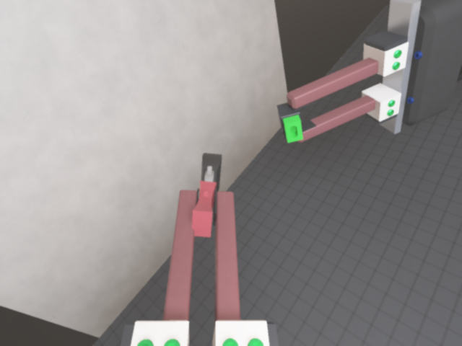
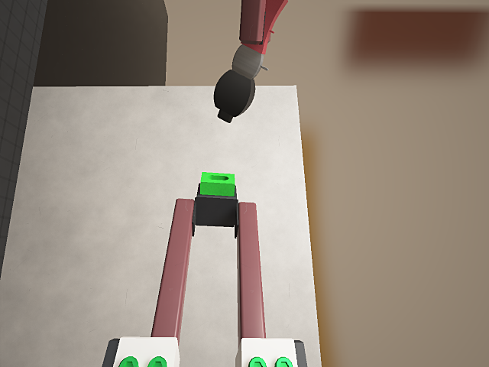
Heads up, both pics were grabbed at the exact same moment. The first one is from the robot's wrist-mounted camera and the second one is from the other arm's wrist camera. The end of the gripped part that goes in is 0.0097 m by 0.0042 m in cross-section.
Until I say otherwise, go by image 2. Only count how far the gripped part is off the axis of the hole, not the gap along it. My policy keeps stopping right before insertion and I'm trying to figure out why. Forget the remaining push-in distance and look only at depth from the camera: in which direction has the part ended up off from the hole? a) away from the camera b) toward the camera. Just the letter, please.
a
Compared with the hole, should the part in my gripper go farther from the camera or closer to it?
It should go closer to the camera.
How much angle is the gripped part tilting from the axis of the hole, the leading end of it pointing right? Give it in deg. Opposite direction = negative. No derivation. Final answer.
-18
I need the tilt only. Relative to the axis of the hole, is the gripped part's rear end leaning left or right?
right
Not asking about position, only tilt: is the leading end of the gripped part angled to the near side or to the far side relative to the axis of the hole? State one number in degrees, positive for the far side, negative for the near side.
3
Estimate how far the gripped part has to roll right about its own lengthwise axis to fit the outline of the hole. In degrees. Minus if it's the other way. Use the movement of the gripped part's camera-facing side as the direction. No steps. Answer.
22
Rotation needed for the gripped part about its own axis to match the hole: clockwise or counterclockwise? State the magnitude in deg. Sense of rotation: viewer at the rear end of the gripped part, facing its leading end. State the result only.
counterclockwise, 22 deg
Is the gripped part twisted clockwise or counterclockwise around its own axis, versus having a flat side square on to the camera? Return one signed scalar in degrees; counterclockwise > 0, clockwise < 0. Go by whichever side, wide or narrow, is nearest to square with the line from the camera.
-15
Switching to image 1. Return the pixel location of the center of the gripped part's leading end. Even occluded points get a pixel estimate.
(213, 161)
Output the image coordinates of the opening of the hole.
(293, 131)
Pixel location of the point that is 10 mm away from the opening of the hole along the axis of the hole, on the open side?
(296, 140)
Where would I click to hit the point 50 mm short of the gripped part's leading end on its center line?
(206, 198)
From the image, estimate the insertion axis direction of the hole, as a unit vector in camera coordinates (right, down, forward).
[-0.03, -0.68, 0.73]
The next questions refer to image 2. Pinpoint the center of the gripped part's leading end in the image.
(223, 119)
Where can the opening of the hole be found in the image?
(218, 177)
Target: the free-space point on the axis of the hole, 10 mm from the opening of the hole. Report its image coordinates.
(219, 158)
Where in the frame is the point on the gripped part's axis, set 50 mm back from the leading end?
(257, 38)
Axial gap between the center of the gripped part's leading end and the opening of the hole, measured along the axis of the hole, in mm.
13 mm
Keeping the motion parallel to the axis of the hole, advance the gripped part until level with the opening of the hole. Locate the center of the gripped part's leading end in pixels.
(222, 138)
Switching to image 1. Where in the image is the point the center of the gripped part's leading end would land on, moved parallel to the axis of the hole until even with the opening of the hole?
(213, 149)
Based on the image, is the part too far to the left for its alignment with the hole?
Yes
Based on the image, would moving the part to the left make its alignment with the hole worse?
Yes
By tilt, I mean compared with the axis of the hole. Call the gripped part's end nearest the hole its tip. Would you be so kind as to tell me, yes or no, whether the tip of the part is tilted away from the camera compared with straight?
Yes
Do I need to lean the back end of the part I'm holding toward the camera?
No.
